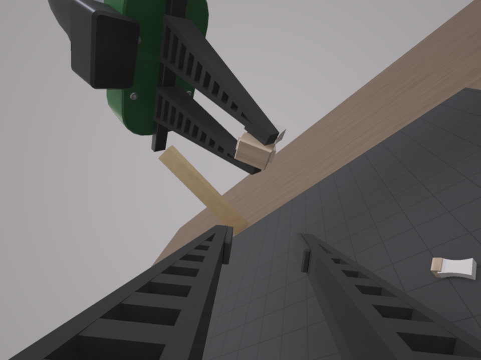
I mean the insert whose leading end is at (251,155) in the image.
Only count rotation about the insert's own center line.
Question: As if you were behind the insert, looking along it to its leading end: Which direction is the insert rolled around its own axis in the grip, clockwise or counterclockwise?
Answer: clockwise
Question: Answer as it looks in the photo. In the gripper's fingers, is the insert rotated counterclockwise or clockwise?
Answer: counterclockwise
